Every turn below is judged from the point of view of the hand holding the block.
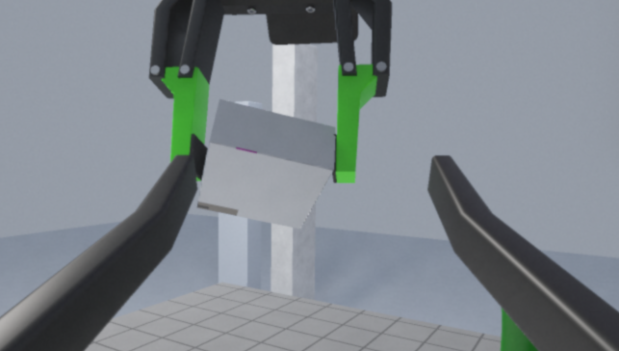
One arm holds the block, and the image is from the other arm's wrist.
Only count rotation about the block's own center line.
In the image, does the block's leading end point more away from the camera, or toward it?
Toward
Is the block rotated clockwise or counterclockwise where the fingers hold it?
Counterclockwise
